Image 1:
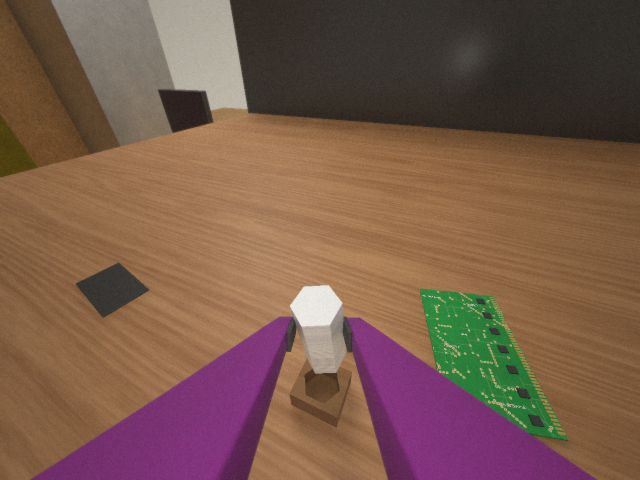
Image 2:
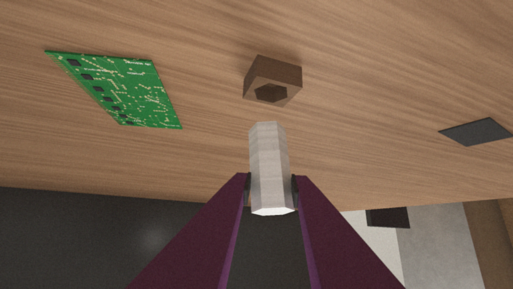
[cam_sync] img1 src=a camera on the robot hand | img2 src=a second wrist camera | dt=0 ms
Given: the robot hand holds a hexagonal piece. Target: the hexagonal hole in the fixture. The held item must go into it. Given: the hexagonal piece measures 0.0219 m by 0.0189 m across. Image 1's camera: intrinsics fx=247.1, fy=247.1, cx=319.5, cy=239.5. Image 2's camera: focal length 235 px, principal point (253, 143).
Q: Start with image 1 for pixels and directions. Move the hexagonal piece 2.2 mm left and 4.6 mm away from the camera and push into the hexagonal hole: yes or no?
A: No. That move goes the wrong way. Tilt the hexagonal piece's rear end 5 degrees right and 6 degrees away from the camera, pivoting on its leading end. Turn it 23 degrees clockwise, as seen from its rear end. Move the hexagonal piece 2.2 mm left and 4.6 mm towards the camera. Then guide it straight in.
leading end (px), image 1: (325, 354)
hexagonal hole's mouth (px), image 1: (321, 382)
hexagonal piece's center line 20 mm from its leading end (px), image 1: (322, 336)
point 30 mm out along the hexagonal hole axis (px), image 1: (321, 354)
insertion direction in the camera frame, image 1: [0.01, 0.81, 0.59]
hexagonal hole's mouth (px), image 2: (271, 93)
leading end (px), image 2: (266, 129)
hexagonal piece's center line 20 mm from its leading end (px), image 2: (269, 161)
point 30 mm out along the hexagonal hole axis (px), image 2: (270, 139)
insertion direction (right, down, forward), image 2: [0.04, -0.94, 0.35]
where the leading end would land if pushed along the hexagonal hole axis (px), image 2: (267, 97)
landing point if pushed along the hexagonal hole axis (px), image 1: (325, 374)
